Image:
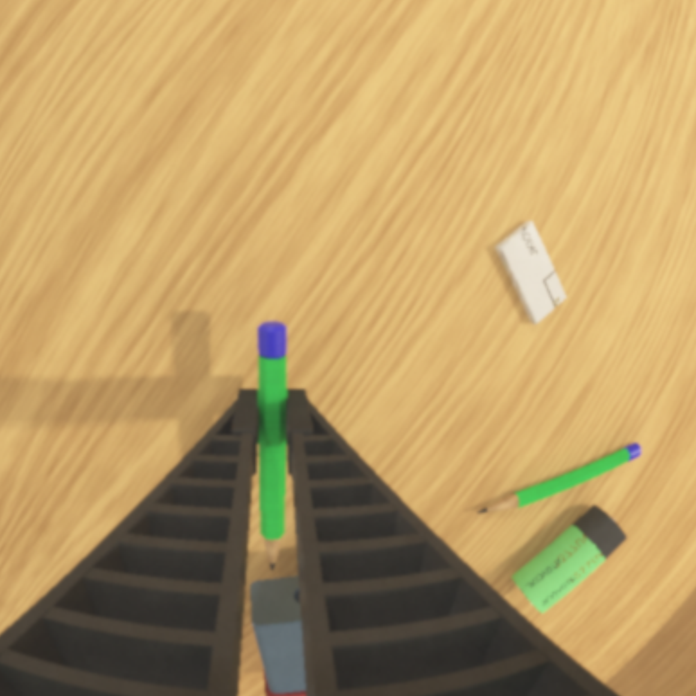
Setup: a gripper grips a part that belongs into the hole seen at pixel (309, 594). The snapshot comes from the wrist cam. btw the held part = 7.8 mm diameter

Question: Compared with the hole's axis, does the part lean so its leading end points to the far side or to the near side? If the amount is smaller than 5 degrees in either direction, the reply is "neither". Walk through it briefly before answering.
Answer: Leading end at (272, 569)
50 mm back along its center line: (272, 450)
If it were straight, that would be at (252, 450)
The difference has a component of 0.9 px to the near side
At about 1.71 px/mm, that's 0.9 / 1.71 = 0.5 mm
Its back end leans asin(0.5 / 50) = 1° that way, so its leading end points to the far side
So: neither
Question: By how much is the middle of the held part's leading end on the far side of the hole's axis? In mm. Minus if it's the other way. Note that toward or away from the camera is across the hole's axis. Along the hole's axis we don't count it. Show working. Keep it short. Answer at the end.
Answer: Leading end at (272, 569), hole at (309, 594)
Gap along the axis ≈ 6.9 mm
Pushed straight in, it lands at (274, 582)
Its miss has a component of 16.3 px to the far side
Scale that way ≈ 2.01 px/mm
Offset = 16.3 / 2.01 = 8.1 mm
So: 8.1
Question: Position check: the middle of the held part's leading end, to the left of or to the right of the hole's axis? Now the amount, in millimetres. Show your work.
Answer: Leading end at (272, 569), hole at (309, 594)
Gap along the axis ≈ 6.9 mm
Pushed straight in, it lands at (274, 582)
Its miss has a component of 32.1 px left
Scale that way ≈ 3.06 px/mm
Offset = 32.1 / 3.06 = 10.5 mm
So: Left, 10.5 mm
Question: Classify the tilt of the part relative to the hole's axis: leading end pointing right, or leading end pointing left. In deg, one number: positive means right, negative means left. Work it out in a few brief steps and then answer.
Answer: Leading end at (272, 569)
50 mm back along its center line: (272, 450)
If it were straight, that would be at (252, 450)
The difference has a component of 20.1 px right
At about 3.53 px/mm, that's 20.1 / 3.53 = 5.7 mm
Its back end leans asin(5.7 / 50) = 7° that way, so its leading end points left
So: -7
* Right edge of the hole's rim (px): (324, 592)
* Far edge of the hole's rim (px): (307, 584)
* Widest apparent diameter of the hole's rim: 31 px
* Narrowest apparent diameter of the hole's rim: 20 px
